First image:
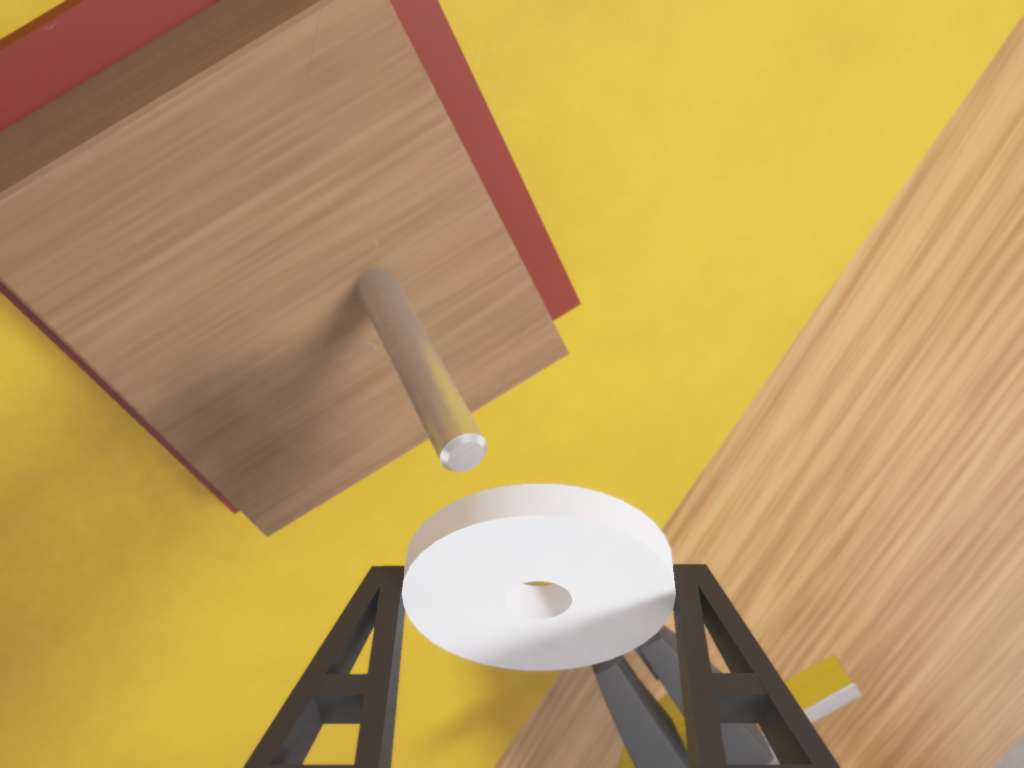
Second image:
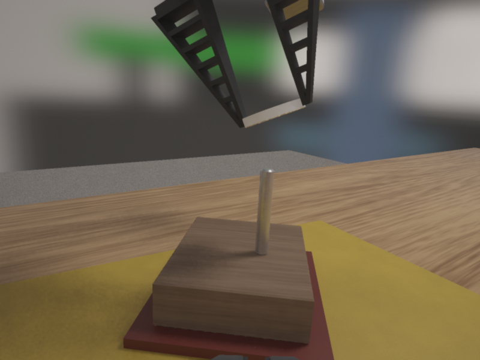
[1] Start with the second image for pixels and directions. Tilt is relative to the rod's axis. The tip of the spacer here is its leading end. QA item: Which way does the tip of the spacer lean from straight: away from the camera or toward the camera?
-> The tip leans 4° toward the camera.
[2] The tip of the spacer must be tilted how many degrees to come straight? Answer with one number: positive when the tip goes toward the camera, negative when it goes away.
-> -4°
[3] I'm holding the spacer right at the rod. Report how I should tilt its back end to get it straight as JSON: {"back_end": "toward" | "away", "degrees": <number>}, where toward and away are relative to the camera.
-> {"back_end": "toward", "degrees": 4}
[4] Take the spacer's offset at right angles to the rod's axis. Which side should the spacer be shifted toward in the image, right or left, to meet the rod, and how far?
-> Left, 2.1 mm
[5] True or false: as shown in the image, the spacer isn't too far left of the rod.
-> True
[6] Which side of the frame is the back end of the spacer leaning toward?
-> Left
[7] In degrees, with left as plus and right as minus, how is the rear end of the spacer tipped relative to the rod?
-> +22°
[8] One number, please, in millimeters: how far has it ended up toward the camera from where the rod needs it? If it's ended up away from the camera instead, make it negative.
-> -4.2 mm
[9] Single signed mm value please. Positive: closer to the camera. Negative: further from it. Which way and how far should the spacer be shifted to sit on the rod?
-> 4.2
